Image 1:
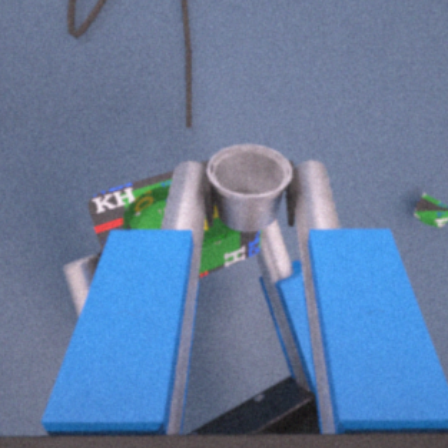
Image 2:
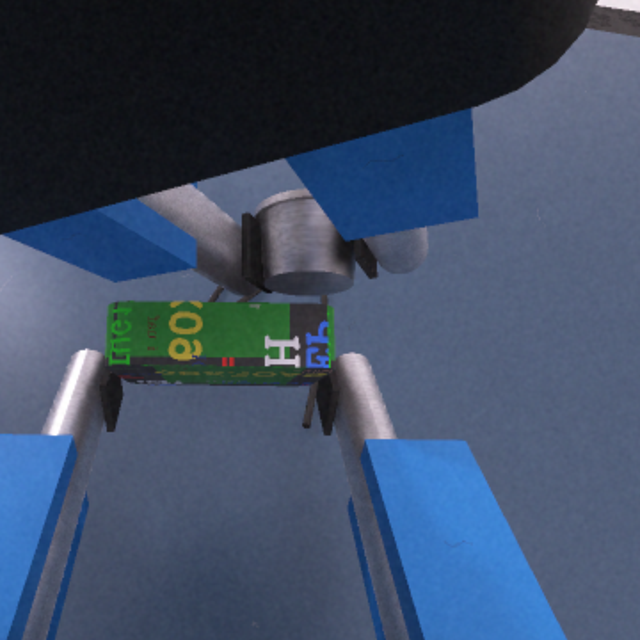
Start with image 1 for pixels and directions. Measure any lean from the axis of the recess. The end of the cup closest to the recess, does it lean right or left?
It leans left.
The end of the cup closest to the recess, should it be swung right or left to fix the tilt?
It should be swung right.
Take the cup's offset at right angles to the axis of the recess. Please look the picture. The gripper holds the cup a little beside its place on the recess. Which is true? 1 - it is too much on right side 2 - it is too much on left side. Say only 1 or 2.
1
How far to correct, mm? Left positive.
29.5 mm
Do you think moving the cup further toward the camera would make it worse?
Yes
